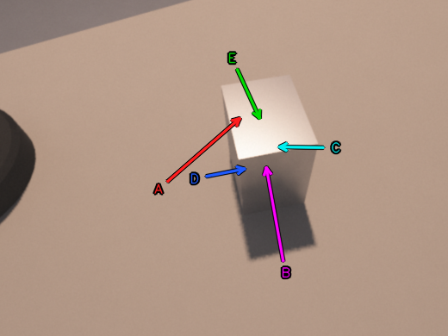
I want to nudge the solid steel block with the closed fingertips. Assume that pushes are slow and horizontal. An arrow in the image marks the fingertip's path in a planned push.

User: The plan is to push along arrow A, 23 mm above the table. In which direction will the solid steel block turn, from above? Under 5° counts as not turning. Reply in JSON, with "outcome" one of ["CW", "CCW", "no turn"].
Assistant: {"outcome": "CW"}
